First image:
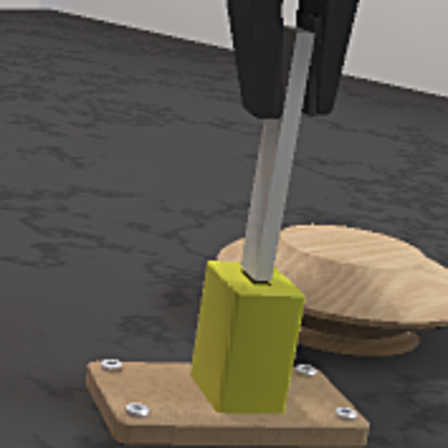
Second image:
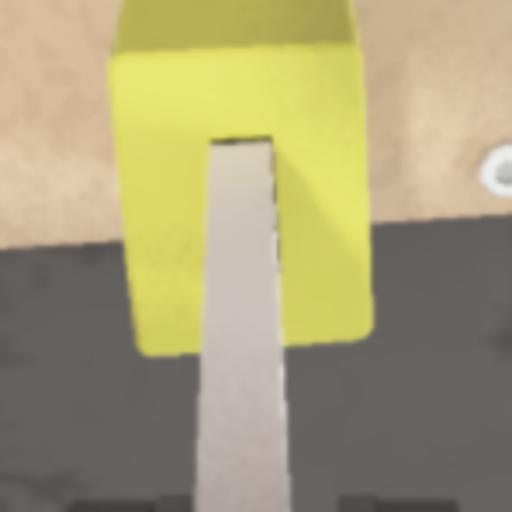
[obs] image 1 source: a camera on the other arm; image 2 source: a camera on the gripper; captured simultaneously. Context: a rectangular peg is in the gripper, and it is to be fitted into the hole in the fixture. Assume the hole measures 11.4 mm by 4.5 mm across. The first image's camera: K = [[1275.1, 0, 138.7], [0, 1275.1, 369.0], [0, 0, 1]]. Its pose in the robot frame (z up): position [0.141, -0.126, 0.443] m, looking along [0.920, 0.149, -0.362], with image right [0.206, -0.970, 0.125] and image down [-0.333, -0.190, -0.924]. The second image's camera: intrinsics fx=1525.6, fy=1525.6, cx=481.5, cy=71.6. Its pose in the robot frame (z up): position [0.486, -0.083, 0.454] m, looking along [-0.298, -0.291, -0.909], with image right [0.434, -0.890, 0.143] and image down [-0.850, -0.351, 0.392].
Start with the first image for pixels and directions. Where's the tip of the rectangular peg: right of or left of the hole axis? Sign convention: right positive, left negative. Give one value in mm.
-0.1
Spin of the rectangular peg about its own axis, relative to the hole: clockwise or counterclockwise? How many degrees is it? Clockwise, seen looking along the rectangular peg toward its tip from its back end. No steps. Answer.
0°
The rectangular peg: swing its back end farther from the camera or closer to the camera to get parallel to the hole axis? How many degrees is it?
0°
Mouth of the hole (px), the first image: (255, 277)
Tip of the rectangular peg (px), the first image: (255, 273)
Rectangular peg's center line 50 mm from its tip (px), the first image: (291, 63)
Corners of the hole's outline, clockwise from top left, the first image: (239, 269), (256, 270), (271, 285), (254, 284)
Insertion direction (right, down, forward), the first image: [-0.13, 0.92, 0.36]
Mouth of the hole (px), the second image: (246, 207)
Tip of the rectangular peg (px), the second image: (244, 213)
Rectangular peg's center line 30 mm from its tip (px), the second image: (247, 479)
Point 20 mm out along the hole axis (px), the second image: (246, 363)
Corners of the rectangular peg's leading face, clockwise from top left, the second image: (209, 146), (270, 142), (278, 278), (219, 282)
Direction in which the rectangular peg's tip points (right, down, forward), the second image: [-0.15, -0.39, 0.91]
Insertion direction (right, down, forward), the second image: [-0.14, -0.39, 0.91]
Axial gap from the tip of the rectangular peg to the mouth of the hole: 1.1 mm
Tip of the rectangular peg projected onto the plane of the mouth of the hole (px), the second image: (244, 206)
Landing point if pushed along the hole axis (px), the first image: (254, 277)
